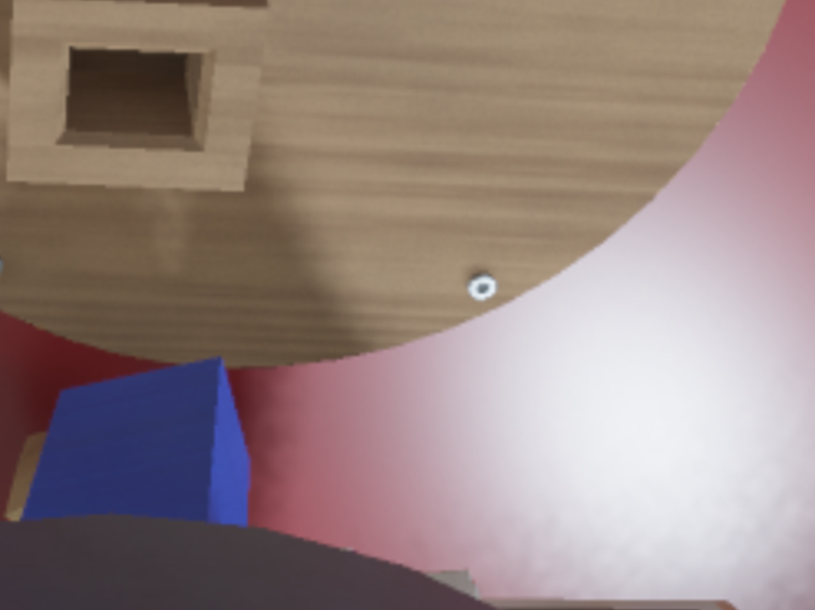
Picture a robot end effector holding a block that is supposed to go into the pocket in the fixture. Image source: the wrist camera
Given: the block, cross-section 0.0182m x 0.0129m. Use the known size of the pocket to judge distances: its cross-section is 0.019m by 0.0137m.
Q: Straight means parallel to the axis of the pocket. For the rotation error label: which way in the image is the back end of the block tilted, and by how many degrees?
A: Left, 6°
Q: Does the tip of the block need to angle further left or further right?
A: Further left
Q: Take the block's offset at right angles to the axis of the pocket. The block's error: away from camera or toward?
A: Away from the camera.
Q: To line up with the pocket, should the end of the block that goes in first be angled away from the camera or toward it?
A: toward
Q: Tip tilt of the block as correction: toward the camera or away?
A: As correction, the tip should be tilted 17° toward the camera.
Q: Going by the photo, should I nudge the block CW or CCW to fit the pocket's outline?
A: Nudge it 20° CW.
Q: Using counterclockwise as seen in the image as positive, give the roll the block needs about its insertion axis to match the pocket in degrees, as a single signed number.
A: -20
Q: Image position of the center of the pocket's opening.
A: (133, 98)
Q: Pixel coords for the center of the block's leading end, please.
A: (155, 423)
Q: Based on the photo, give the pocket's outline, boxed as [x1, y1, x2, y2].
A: [64, 52, 204, 142]
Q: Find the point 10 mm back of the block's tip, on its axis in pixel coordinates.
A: (148, 464)
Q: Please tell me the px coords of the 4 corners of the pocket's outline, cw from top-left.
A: (69, 52), (204, 58), (194, 142), (64, 136)
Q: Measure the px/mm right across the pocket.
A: 7.0
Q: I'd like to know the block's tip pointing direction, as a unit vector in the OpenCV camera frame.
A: [0.10, -0.35, 0.93]
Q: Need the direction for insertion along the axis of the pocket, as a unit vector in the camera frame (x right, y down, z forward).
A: [-0.03, -0.60, 0.80]
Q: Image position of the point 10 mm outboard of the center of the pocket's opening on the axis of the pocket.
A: (136, 134)
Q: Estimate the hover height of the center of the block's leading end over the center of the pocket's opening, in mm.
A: 64
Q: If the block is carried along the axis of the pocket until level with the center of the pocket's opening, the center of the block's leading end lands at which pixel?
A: (132, 127)
